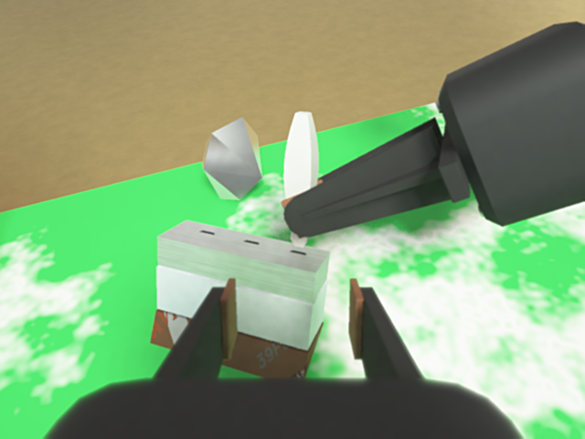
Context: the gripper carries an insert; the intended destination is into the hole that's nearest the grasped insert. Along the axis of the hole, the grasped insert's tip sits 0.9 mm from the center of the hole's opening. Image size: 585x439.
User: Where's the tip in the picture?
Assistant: (299,246)
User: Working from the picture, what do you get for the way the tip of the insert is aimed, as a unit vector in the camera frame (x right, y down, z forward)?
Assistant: [-0.03, 0.92, 0.39]
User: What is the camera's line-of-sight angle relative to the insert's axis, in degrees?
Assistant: 63.8°
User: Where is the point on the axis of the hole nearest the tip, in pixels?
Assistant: (298,250)
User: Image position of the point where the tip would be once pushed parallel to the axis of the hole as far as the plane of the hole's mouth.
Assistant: (299,248)
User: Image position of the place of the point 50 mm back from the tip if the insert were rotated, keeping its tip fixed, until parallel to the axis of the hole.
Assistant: (309,145)
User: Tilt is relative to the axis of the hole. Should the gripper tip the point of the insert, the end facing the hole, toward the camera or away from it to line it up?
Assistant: Toward the camera
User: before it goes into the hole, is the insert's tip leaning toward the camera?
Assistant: no
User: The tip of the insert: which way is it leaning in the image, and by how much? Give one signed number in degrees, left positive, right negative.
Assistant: -3.5°
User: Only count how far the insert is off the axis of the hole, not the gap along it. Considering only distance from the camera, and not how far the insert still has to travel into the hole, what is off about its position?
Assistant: It is too far from the camera
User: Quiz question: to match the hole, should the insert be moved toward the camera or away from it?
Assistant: Toward it
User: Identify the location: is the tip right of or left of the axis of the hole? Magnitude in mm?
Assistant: 0.0 mm
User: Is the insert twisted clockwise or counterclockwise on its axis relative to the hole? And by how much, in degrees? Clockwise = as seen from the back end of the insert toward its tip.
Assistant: Can't tell exactly from this view: probably between 15.0° clockwise and 14.0° counterclockwise. A closer look or another angle would help.
